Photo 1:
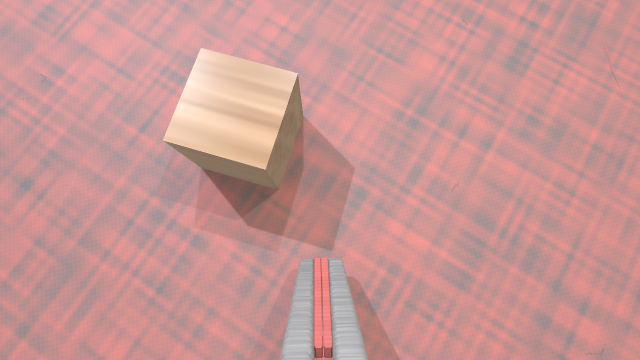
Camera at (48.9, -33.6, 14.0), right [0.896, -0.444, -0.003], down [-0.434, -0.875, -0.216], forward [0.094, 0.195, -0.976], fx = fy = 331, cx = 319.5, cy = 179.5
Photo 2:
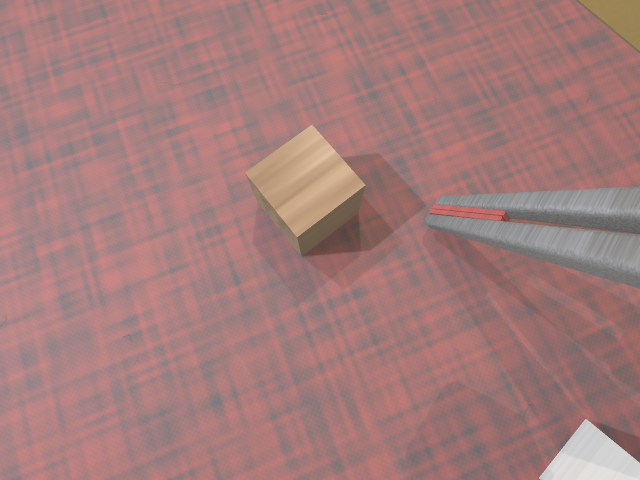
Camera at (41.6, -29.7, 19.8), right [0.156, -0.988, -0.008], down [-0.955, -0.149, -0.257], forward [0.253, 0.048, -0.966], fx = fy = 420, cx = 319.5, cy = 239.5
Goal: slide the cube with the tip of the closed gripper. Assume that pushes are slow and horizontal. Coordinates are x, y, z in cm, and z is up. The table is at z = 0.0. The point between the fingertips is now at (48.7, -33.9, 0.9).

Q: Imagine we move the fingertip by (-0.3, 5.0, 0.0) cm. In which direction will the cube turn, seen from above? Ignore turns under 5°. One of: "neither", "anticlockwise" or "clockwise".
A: neither
